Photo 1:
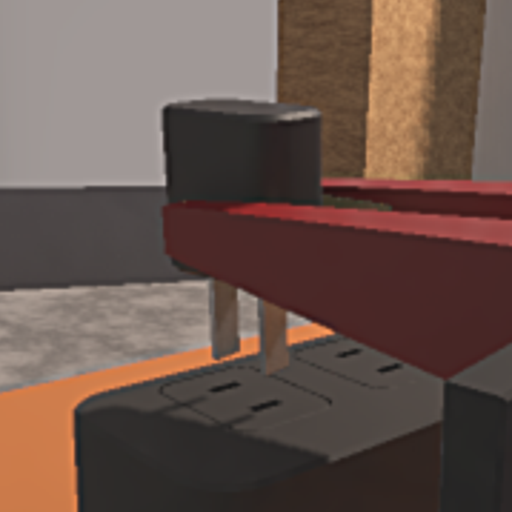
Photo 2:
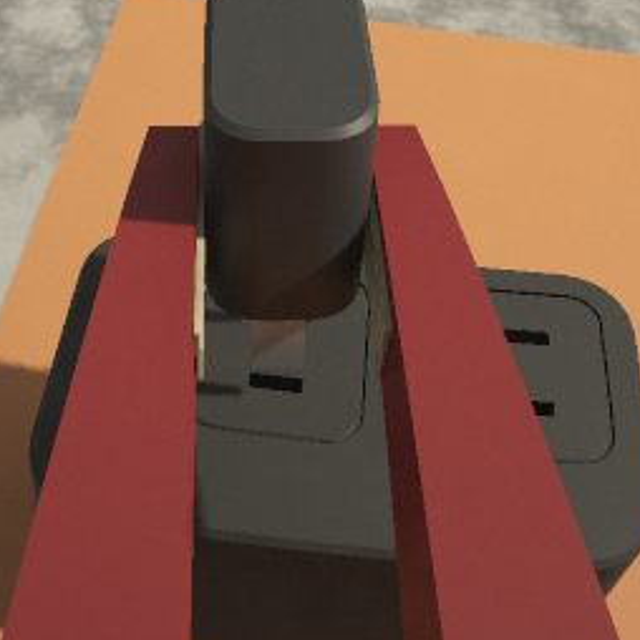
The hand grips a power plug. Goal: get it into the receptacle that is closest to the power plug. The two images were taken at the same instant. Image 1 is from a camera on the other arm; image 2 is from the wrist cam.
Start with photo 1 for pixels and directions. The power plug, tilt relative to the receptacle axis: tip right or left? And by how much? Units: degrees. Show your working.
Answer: Tip at (249, 363)
30 mm back along its center line: (244, 209)
If it were straight, that would be at (251, 208)
The difference has a component of 7.7 px left
At about 5.55 px/mm, that's 7.7 / 5.55 = 1.4 mm
Its top leans asin(1.4 / 30) = 3° that way, so its tip points right
=> 3 degrees right
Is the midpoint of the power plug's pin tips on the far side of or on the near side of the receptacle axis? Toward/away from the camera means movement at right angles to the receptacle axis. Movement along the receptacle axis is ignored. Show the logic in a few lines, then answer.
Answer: Photo 1: tip at (249, 363), receptacle at (244, 396)
Photo 2: tip at (276, 327), receptacle at (280, 346)
Let g be the gap along the axis, d the offset away from photo 1's camera, and s the offset to the right in photo 1
s ≈ 0.9 mm
In photo 1 it looks 6.2 mm out along the axis: 0.93 g + 0.36 d = 6.2
In photo 2 it looks -0.9 mm across the axis (right is positive): 0.61 d + 0.79 s = -0.9
Solving: g = 7.7 mm, d = -2.6 mm
=> Near side
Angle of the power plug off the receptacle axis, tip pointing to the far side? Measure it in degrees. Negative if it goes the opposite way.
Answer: 2
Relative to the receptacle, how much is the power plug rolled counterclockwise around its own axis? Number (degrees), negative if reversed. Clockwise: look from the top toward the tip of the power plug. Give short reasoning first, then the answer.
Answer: Across its tip, its midline runs from (223, 355) to (277, 372)
Matched to the receptacle, that would run from (227, 354) to (273, 373)
So it's rolled about 7° counterclockwise
=> 7
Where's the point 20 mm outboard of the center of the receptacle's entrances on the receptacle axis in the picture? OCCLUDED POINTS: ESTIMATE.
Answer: (245, 298)
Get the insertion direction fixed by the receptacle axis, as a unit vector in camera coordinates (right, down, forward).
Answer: [-0.05, 0.95, 0.31]
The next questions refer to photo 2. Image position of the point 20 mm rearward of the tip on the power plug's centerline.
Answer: (281, 227)
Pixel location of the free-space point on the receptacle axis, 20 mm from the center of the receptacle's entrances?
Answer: (294, 254)
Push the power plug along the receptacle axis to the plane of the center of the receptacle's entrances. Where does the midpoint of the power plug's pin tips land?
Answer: (271, 360)
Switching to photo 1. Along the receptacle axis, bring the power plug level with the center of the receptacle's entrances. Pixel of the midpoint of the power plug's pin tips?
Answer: (249, 401)
